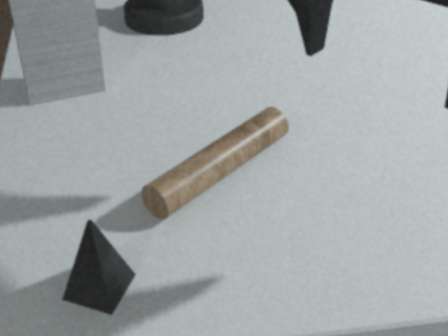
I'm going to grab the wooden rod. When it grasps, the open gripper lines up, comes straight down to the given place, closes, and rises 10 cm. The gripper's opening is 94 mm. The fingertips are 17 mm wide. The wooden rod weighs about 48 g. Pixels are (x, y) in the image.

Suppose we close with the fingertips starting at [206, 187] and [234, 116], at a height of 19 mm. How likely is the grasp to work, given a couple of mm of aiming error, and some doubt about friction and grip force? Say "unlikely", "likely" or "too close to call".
unlikely
